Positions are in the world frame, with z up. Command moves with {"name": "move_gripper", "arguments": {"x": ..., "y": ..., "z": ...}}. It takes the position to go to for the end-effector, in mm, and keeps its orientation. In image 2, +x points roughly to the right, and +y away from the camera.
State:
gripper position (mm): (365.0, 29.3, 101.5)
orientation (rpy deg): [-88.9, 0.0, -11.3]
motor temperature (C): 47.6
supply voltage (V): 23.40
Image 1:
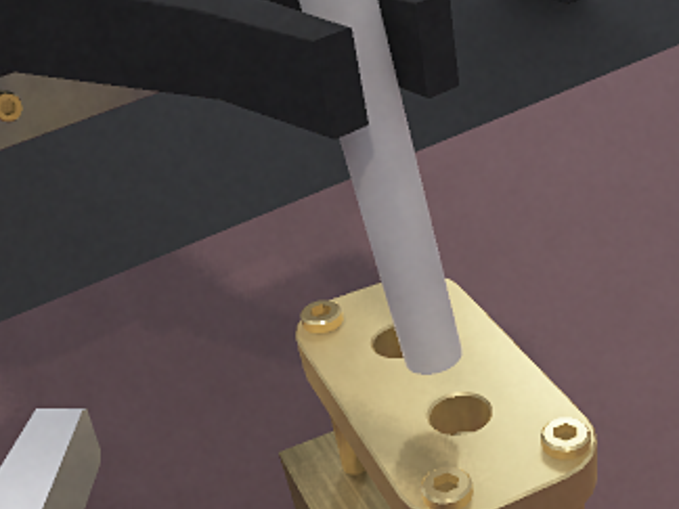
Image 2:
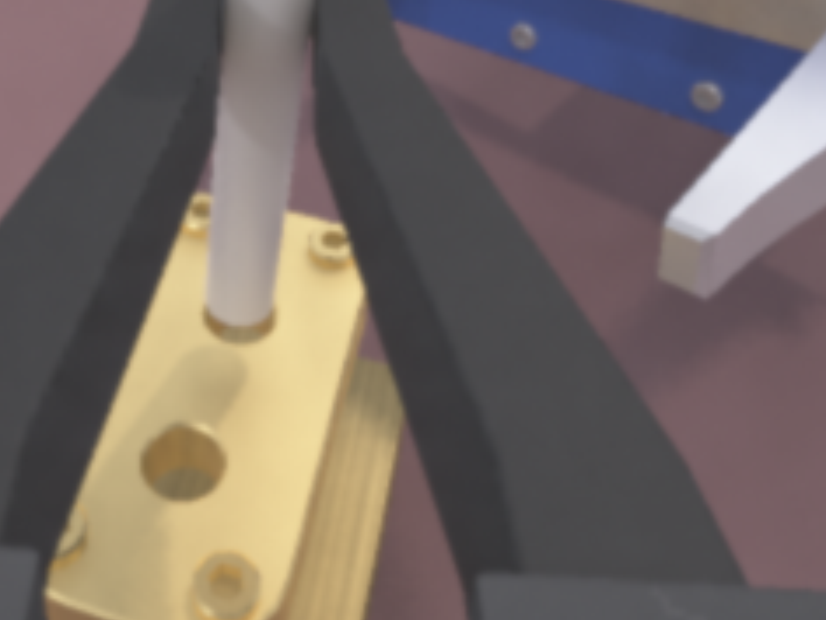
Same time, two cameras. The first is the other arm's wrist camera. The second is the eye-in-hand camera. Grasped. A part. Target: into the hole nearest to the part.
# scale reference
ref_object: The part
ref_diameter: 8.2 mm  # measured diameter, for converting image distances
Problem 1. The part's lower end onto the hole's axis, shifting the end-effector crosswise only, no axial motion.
{"name": "move_gripper", "arguments": {"x": 365.9, "y": 33.6, "z": 101.5}}
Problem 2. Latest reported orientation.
[-88.9, 0.0, -11.3]
